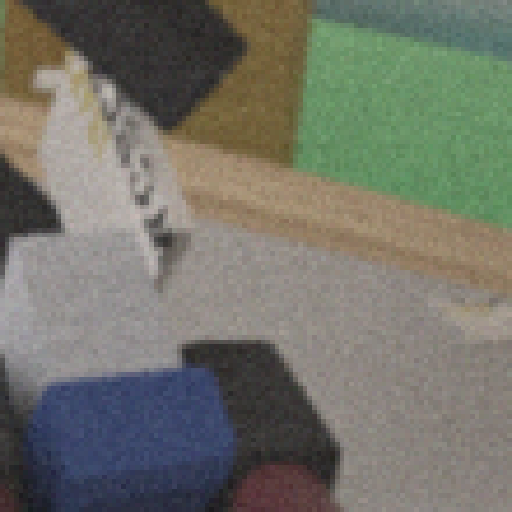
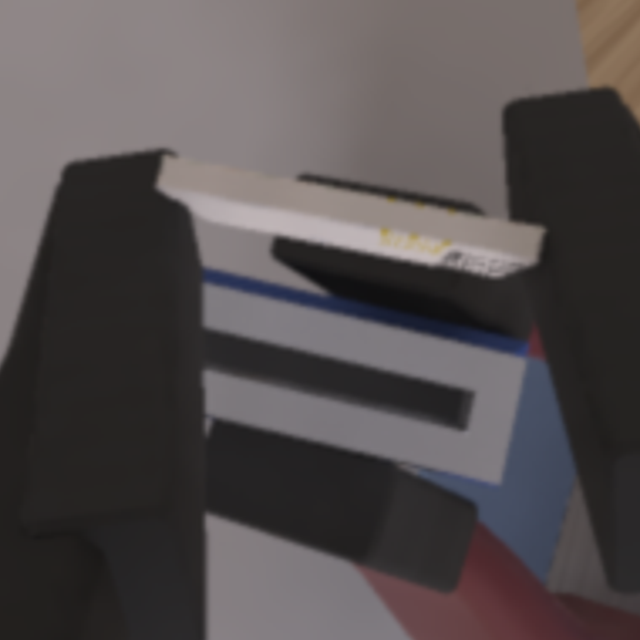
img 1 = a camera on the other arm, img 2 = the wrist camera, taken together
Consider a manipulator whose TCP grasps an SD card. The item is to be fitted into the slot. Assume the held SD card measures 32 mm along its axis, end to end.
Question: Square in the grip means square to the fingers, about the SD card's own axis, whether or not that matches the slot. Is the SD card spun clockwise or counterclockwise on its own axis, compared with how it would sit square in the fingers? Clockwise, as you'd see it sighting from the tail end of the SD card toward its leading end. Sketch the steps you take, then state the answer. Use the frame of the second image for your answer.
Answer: Across its leading end, its midline runs from (210, 208) to (497, 264)
Square in the fingers, that would run from (208, 256) to (498, 215)
So it's rolled about 19° clockwise
Answer: clockwise

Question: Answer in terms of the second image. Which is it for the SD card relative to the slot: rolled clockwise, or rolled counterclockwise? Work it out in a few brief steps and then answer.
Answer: Across its leading end, its midline runs from (210, 208) to (497, 264)
Matched to the slot, that would run from (211, 203) to (496, 269)
So it's rolled about 2° counterclockwise
Answer: counterclockwise

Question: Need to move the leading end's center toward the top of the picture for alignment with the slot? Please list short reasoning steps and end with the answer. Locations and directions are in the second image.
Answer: Leading end at (353, 236), slot at (321, 376)
Gap along the axis ≈ 2.5 mm
Pushed straight in, it lands at (353, 237)
Its miss has a component of 138.4 px toward the top of the picture
Scale that way ≈ 12.09 px/mm
Offset = 138.4 / 12.09 = 11.4 mm
Answer: no

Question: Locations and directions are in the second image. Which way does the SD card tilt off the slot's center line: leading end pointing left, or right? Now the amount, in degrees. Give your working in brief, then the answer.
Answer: Leading end at (353, 236)
30 mm back along its center line: (349, 210)
If it were straight, that would be at (349, 210)
The difference has a component of 0.0 px right
At about 15.86 px/mm, that's 0.0 / 15.86 = 0.0 mm
Its tail end leans asin(0.0 / 30) = 0° that way
Answer: 0°
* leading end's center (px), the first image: (148, 307)
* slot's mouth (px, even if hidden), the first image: (39, 340)
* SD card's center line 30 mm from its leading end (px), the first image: (72, 92)
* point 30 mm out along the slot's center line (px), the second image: (308, 392)
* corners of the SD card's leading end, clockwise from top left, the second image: (213, 195), (499, 251), (495, 276), (207, 220)
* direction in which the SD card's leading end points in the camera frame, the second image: [0.03, 0.13, 0.99]
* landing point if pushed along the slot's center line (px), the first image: (155, 328)

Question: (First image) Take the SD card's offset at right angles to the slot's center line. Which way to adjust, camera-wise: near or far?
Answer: Near.

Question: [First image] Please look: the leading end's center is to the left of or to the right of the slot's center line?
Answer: right
